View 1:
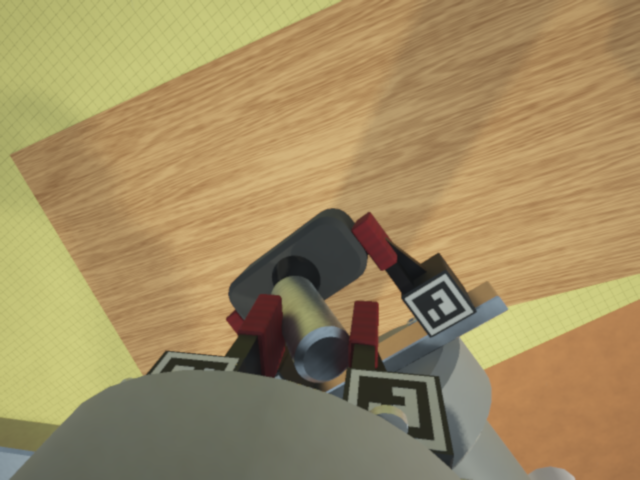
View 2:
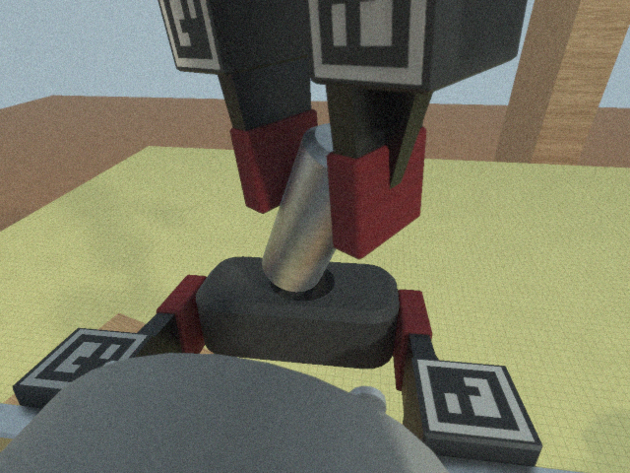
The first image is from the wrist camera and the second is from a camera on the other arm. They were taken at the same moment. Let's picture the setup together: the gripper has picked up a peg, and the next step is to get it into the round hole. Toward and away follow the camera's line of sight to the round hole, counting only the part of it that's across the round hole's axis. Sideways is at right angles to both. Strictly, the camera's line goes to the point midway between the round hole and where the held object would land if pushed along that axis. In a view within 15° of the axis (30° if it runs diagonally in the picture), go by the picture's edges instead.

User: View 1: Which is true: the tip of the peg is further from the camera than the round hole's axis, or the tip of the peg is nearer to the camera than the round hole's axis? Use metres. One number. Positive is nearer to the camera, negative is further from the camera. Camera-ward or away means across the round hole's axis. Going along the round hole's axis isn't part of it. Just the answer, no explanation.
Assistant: -0.0035
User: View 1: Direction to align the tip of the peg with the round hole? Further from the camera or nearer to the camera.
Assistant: Nearer
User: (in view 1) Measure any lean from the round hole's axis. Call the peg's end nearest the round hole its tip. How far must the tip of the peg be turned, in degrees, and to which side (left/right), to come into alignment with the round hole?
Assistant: 22 degrees, right
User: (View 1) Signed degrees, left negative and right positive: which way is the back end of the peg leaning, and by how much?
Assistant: +22°
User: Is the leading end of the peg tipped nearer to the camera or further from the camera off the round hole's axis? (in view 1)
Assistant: Further
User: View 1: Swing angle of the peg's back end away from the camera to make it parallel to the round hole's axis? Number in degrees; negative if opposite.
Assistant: 13
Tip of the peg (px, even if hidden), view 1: (292, 295)
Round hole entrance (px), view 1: (295, 279)
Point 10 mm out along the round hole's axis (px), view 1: (288, 291)
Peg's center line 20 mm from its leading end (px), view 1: (307, 323)
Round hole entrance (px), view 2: (302, 280)
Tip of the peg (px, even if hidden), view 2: (290, 270)
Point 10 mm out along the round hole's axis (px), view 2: (301, 247)
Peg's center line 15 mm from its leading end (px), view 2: (308, 229)
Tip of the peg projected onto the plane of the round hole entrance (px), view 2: (291, 286)
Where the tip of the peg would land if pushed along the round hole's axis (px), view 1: (295, 289)
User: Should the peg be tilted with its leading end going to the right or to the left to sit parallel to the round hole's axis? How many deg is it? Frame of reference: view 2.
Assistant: 17 degrees right
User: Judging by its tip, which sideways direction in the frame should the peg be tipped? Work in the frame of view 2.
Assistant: Right
